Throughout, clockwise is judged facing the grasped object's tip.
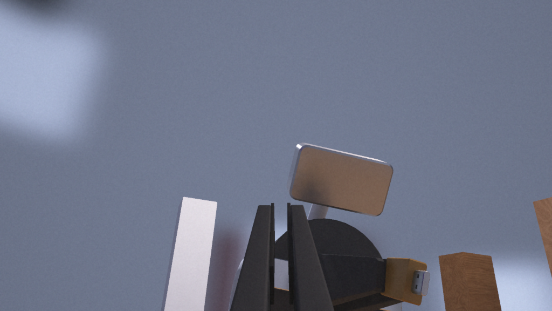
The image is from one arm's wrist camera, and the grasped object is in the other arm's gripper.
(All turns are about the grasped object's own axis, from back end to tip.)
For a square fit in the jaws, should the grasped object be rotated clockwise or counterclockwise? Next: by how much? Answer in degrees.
5 deg counterclockwise
